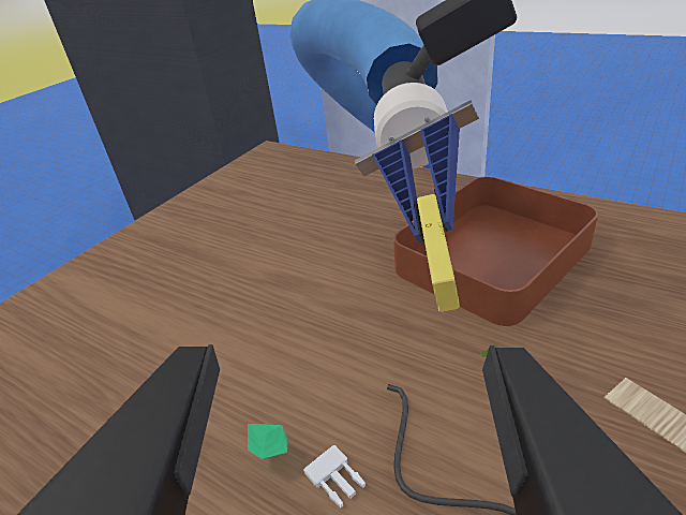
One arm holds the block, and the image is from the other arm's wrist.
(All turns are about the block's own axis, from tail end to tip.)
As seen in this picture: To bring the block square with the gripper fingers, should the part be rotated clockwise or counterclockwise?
Counterclockwise

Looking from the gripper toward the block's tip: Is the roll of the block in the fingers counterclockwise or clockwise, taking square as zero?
Counterclockwise
